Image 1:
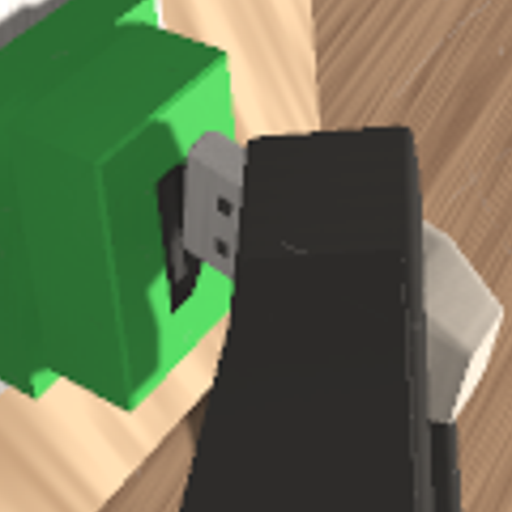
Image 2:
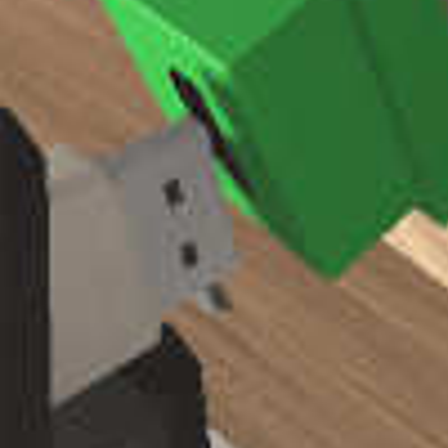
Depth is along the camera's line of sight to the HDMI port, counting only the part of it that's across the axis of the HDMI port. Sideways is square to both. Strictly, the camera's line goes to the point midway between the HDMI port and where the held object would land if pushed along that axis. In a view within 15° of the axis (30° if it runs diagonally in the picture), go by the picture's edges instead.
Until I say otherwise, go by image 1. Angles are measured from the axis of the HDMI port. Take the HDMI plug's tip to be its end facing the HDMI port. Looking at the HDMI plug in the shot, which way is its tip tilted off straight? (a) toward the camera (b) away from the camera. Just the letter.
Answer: a
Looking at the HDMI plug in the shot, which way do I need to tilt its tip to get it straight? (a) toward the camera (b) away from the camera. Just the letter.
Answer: b
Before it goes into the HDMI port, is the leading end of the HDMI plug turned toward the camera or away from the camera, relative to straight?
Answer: toward
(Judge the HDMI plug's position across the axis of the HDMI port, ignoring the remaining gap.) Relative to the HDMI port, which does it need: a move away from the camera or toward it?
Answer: away
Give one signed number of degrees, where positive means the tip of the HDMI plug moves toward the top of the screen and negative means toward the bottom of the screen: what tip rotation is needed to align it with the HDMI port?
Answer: -10
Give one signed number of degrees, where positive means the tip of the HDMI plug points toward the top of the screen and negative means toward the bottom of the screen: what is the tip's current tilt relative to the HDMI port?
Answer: 10
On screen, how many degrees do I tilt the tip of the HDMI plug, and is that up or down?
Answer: 10°, down
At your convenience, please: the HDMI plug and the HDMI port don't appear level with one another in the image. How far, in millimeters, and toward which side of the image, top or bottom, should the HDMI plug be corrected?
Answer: Toward the bottom, 4.4 mm
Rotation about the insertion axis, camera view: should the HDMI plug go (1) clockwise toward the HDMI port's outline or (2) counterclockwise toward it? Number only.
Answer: 1
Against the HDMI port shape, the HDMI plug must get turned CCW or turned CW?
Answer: CW
